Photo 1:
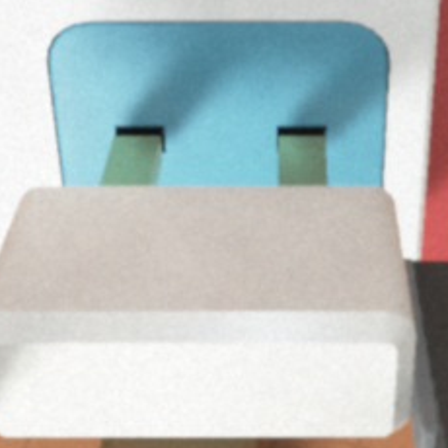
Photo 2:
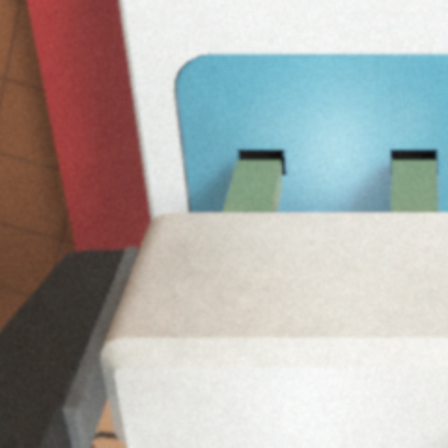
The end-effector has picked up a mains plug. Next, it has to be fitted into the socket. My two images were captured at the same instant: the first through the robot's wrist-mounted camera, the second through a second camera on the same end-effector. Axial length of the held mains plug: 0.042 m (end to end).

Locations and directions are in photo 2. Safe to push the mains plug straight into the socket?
Yes. It's lined up and straight, so slide it straight in.
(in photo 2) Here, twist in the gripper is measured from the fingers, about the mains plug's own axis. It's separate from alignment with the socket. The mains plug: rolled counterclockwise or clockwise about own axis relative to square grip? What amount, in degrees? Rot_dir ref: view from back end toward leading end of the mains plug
0°
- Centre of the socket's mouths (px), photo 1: [221, 139]
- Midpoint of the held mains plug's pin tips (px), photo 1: [220, 146]
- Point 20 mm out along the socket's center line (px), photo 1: [210, 234]
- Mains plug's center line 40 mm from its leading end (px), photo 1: [193, 378]
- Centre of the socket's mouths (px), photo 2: [338, 162]
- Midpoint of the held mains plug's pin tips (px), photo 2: [337, 170]
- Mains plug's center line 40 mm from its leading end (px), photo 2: [312, 399]
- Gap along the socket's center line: 1.8 mm
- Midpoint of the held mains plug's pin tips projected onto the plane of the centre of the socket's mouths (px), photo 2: [338, 163]
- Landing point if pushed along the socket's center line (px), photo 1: [221, 138]
